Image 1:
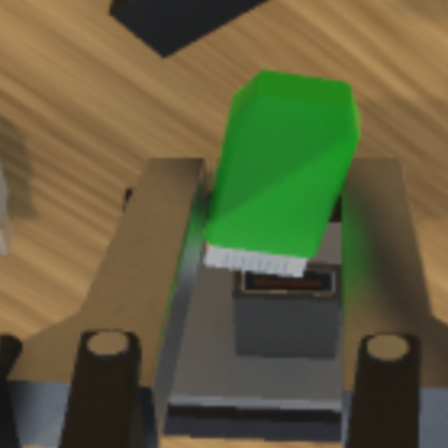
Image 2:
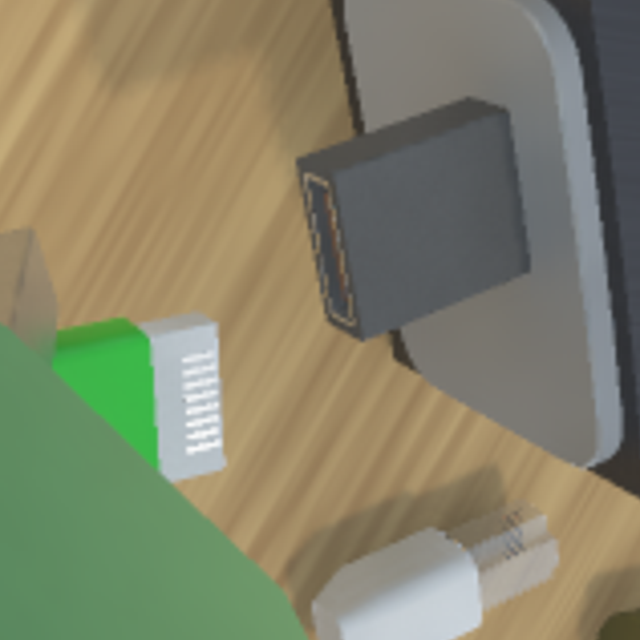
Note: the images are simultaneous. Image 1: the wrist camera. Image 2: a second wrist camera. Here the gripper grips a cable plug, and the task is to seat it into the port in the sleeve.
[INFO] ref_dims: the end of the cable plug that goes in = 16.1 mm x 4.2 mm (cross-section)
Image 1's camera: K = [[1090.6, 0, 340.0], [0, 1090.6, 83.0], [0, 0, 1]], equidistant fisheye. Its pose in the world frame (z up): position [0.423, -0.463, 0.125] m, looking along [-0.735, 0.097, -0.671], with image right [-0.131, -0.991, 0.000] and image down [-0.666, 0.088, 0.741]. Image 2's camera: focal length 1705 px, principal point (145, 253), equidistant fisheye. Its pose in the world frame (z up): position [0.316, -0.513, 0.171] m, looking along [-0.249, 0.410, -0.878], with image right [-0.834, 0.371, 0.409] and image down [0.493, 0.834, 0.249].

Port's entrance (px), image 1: (288, 280)
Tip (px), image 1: (253, 261)
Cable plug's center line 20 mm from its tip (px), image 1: (274, 191)
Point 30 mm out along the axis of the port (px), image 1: (291, 183)
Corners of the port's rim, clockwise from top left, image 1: (244, 268), (332, 272), (332, 292), (243, 289)
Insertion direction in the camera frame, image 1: [-0.06, 0.67, 0.74]
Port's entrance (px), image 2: (329, 250)
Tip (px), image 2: (212, 390)
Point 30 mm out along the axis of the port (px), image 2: (79, 346)
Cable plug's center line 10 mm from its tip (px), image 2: (121, 411)
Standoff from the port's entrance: 20 mm
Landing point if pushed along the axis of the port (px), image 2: (382, 321)
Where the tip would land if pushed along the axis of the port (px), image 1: (254, 322)

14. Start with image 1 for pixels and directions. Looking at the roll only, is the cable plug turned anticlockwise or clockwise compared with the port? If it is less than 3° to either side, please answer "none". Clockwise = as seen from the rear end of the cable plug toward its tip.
none

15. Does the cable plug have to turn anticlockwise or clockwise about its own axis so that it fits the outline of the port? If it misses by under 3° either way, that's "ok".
ok

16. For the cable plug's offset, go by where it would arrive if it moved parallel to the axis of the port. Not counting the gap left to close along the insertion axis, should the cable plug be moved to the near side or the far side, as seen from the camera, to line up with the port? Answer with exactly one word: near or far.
far

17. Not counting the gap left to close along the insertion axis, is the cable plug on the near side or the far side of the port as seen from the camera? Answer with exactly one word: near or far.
near

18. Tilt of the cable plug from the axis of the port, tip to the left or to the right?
Left

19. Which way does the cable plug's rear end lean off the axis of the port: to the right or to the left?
Right
